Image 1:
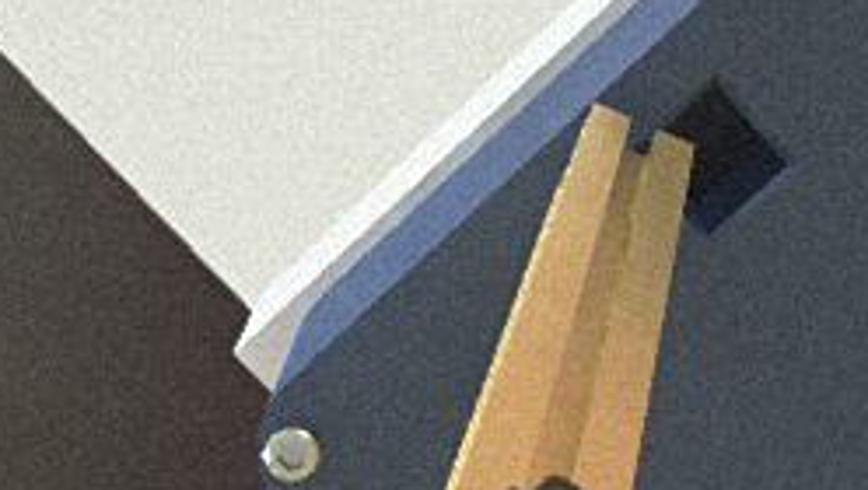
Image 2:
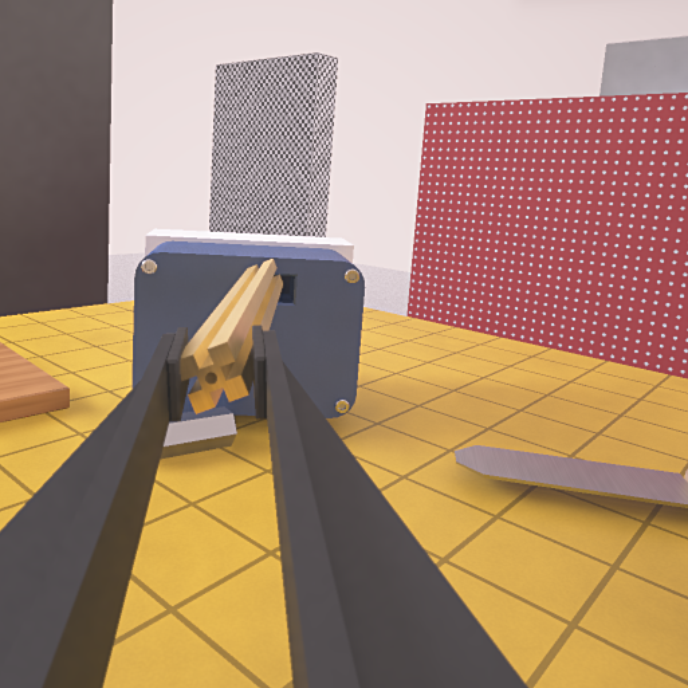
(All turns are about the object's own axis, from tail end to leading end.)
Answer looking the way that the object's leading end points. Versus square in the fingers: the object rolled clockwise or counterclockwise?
counterclockwise
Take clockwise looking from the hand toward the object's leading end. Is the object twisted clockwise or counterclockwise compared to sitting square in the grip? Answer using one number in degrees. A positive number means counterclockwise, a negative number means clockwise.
21
